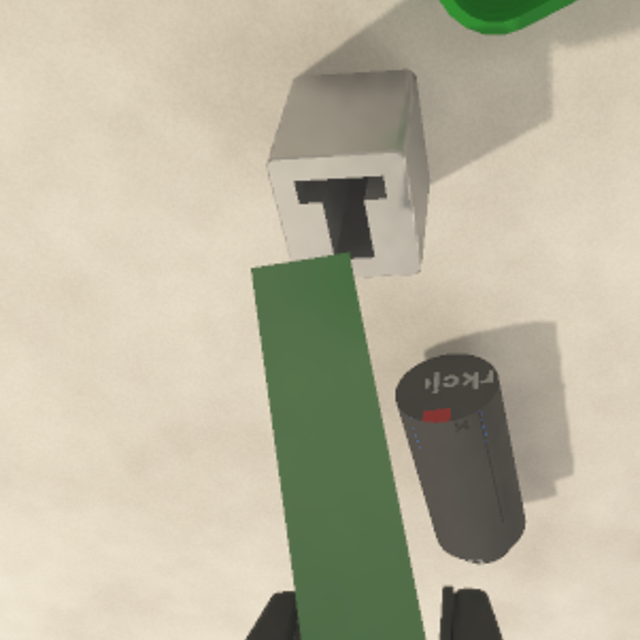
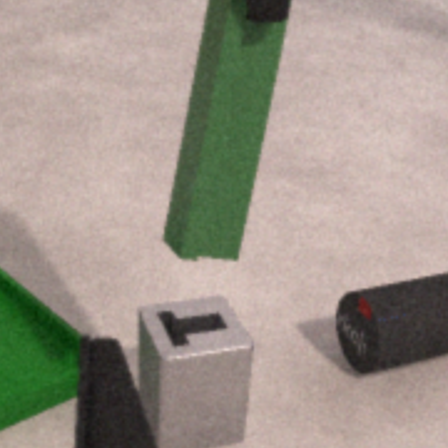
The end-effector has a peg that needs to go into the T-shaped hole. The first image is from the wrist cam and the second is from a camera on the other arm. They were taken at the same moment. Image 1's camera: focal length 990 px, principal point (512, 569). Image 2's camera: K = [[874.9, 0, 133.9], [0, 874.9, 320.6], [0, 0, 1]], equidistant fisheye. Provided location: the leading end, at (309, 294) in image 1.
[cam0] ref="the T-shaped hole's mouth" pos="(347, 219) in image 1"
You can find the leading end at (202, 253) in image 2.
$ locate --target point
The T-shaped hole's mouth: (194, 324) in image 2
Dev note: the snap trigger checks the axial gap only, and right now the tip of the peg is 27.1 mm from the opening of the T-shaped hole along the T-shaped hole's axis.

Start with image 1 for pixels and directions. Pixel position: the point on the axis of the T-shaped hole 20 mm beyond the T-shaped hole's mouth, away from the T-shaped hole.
(336, 273)

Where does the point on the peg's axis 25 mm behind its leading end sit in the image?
(326, 396)

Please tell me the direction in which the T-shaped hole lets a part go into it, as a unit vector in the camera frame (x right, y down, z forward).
[0.00, -0.76, 0.65]

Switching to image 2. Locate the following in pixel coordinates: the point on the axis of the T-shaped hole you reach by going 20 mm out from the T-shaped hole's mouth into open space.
(196, 266)

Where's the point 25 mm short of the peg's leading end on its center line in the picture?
(220, 165)

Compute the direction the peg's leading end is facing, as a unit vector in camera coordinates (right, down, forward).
[-0.18, 0.93, 0.32]

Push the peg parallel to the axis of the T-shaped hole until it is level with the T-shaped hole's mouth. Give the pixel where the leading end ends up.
(198, 333)

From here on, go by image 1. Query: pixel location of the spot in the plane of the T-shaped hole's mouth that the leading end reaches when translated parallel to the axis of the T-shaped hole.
(325, 220)

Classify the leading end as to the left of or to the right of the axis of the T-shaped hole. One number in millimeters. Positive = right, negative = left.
-4.3

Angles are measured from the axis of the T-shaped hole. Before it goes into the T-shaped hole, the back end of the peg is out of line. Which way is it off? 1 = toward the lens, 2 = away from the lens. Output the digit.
2

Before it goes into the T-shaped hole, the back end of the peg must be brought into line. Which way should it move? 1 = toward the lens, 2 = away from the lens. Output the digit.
1

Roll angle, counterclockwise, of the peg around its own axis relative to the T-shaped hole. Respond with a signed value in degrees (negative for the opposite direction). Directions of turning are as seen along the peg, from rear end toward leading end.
-2

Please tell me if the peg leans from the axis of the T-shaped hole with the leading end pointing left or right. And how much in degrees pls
16° left

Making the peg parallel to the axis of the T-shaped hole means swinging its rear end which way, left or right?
left

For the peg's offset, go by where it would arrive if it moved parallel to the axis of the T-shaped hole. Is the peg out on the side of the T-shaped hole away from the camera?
Yes

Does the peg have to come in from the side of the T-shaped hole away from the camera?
Yes

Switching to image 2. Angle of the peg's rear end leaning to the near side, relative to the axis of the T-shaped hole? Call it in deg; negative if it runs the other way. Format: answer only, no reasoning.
-16

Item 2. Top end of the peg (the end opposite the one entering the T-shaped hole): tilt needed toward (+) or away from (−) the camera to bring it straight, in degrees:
16°

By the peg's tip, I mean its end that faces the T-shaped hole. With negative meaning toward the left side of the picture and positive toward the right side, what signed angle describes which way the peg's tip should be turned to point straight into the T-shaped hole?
+9°
